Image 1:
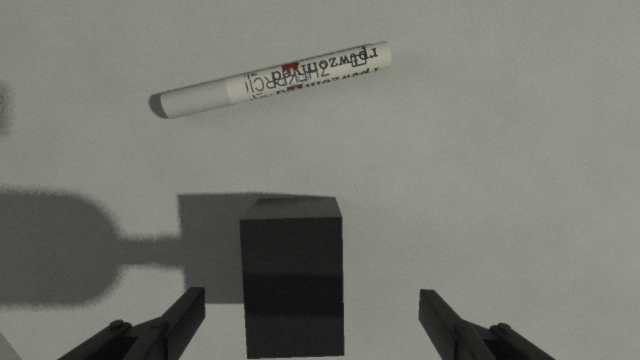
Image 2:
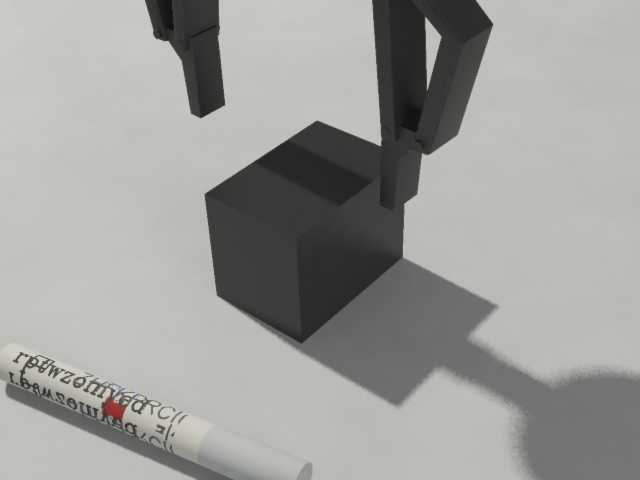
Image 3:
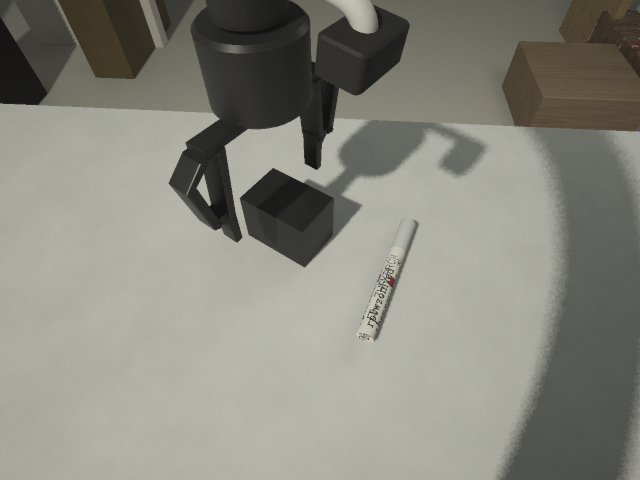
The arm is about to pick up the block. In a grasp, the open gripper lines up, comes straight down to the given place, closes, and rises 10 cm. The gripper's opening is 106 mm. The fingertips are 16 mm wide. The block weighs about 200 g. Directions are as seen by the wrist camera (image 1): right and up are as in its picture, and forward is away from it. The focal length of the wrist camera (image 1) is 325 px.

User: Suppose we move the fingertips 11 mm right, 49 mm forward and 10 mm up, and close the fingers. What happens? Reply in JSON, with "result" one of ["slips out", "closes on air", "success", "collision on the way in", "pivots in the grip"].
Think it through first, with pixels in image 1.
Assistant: Open fingertips: [249, 258] and [413, 260]
Their height above the table: 14 mm
Way in: clear.
The fingers overlap it by 43 mm from their tips.
Width at the pads: 51 mm
Once gripped, the pads press on it head-on.
Weight: about 200 g
Center of mass: [296, 267], 1 mm horizontally from the middle of where it's gripped
The pads can hold that.
Answer: {"result": "success"}

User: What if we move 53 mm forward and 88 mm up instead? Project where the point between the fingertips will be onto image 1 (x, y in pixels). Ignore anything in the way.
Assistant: [314, 139]

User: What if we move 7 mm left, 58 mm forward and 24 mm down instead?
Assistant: [304, 306]
